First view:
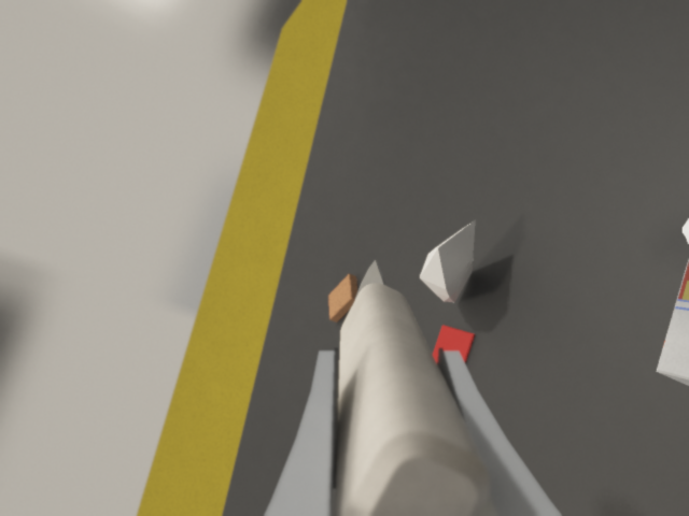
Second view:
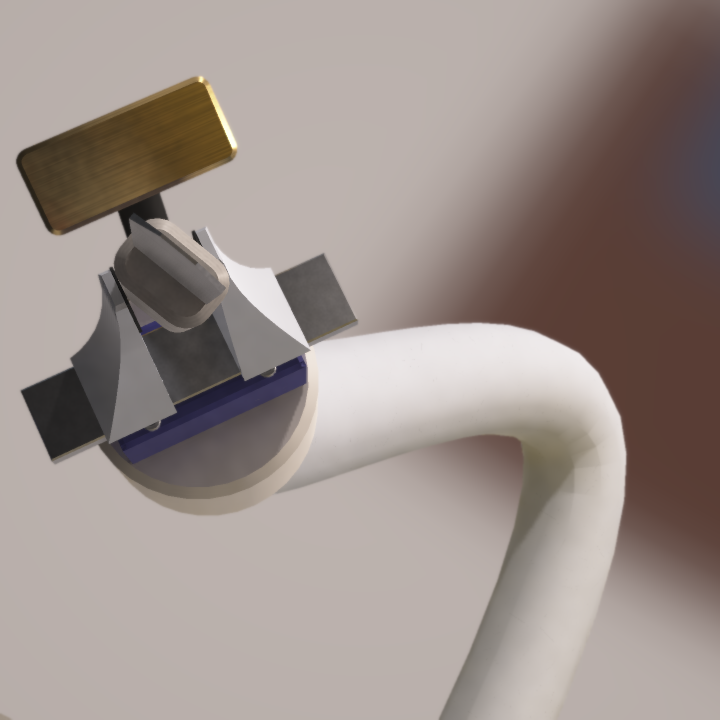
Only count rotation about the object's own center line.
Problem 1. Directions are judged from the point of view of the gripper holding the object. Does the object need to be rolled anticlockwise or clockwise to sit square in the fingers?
anticlockwise
